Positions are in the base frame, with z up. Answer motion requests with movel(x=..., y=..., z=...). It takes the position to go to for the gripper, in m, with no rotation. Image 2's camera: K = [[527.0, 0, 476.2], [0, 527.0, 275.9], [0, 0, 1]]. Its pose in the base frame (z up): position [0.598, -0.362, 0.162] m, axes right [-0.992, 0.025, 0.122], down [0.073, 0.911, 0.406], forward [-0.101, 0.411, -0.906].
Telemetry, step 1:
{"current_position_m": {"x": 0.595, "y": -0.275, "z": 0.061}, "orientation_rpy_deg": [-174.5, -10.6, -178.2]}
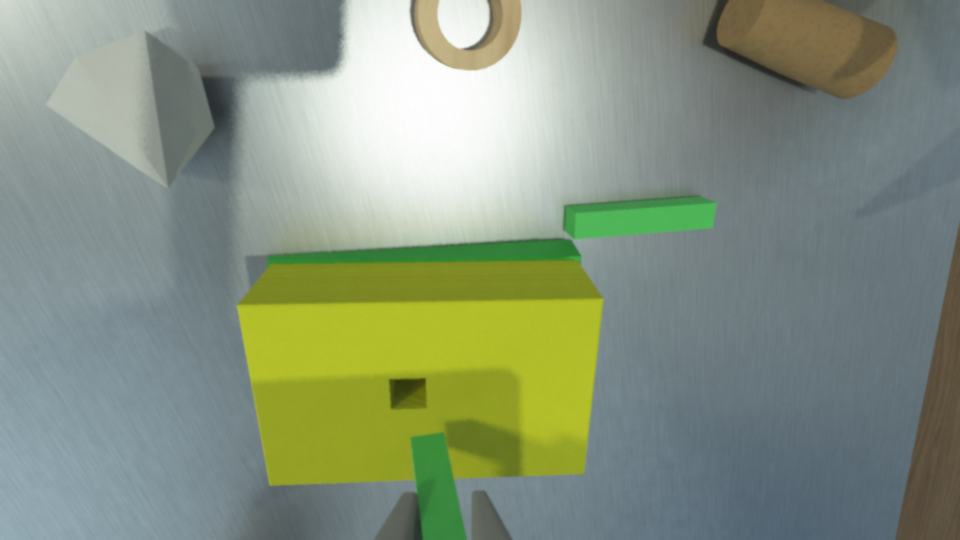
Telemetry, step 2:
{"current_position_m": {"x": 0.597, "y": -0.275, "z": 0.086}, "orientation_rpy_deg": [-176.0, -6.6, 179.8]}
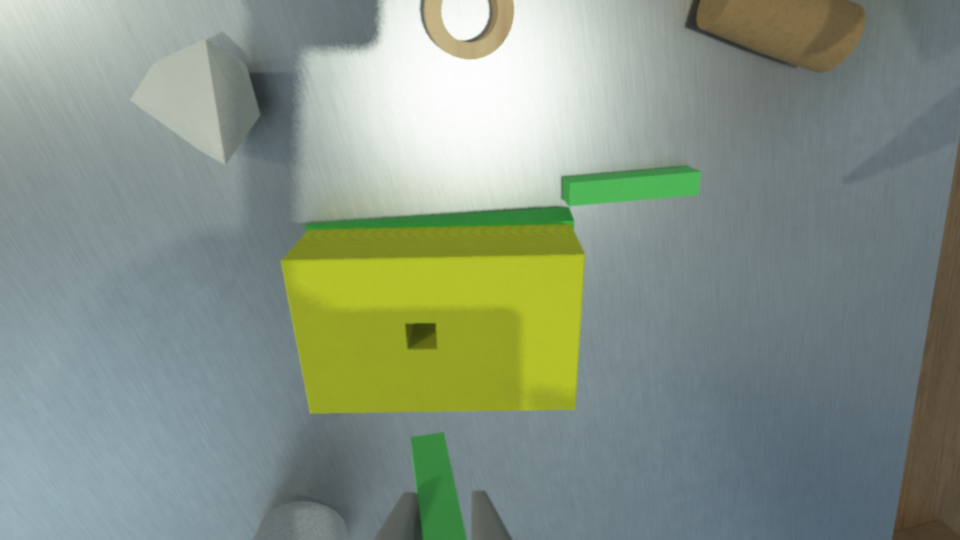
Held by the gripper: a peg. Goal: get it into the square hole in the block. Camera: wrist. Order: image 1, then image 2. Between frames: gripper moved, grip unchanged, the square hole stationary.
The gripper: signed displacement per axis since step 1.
{"x": 0.002, "y": 0.000, "z": 0.025}
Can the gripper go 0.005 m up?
movel(x=0.597, y=-0.275, z=0.091)
